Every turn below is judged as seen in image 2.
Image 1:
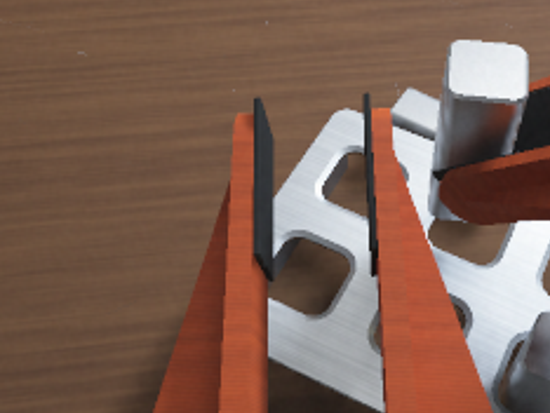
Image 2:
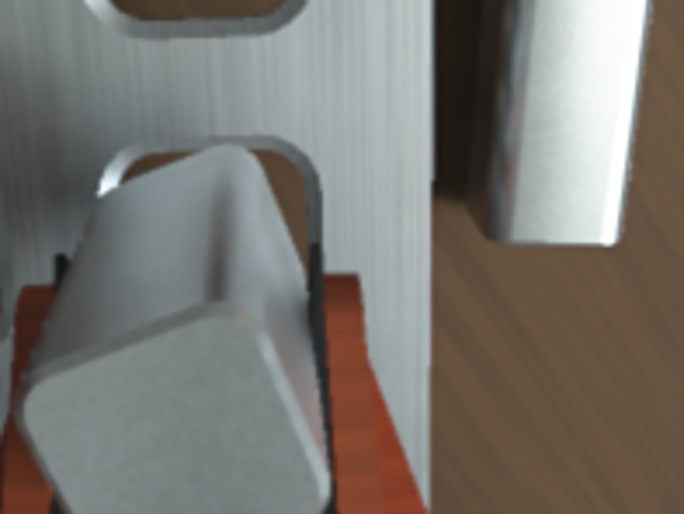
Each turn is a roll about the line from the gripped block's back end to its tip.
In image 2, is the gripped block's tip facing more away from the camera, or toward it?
away

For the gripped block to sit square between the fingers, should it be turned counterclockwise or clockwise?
clockwise
